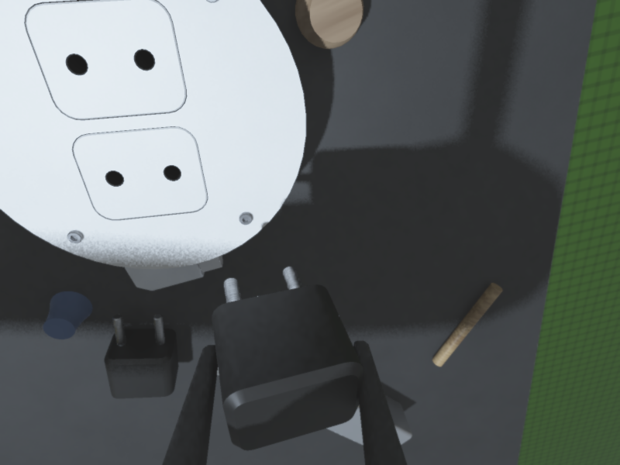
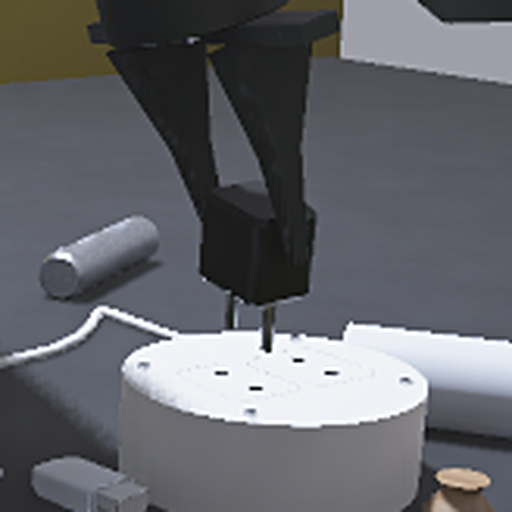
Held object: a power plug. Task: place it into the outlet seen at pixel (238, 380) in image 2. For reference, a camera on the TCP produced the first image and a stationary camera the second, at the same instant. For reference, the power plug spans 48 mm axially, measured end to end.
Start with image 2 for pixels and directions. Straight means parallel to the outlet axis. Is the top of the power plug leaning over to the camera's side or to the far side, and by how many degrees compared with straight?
To the camera's side, 10 degrees.
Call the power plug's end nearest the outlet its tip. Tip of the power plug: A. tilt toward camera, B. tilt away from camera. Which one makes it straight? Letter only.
A
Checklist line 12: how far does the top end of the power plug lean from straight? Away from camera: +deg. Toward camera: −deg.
-10°
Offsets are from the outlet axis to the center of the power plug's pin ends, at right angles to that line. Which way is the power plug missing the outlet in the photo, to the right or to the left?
It's missing it to the right.
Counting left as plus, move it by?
3 mm
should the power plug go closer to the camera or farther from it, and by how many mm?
farther from the camera, 44 mm
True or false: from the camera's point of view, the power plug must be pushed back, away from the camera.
True
